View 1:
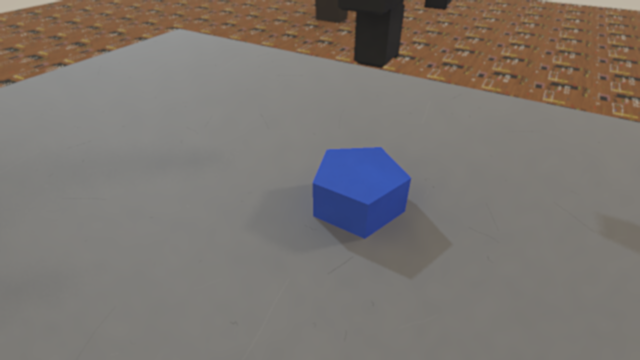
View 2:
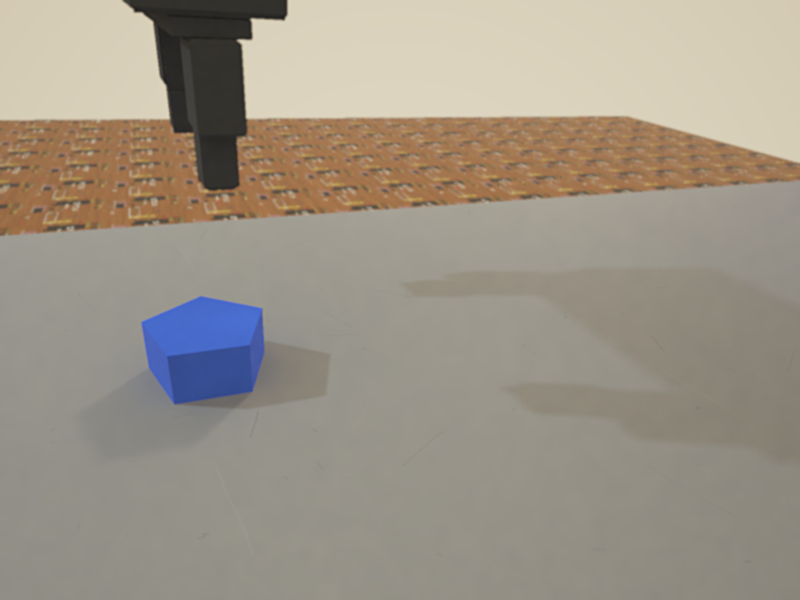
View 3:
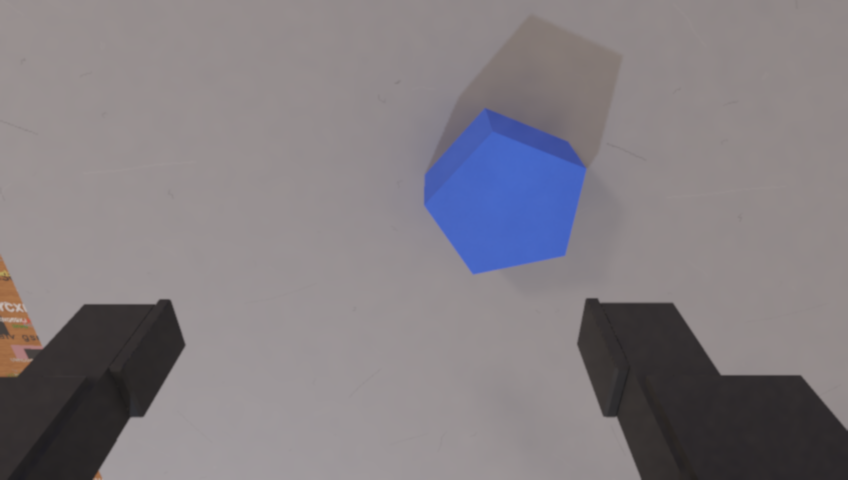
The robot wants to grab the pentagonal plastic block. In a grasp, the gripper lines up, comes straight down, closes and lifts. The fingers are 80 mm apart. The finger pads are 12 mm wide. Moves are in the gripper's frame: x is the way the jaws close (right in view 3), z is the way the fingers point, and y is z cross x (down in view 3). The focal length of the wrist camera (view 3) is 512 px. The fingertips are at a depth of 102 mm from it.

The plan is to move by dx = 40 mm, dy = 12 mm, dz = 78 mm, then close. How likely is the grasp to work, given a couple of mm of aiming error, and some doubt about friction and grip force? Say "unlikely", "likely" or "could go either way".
likely

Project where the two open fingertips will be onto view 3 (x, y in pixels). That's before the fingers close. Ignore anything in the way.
(399, 198) and (634, 197)

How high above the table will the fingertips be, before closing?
8 mm

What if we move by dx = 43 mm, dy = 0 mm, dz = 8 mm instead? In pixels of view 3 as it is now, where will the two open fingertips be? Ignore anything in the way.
(395, 296) and (773, 295)

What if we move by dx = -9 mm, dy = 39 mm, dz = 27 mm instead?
(222, 364) and (504, 364)
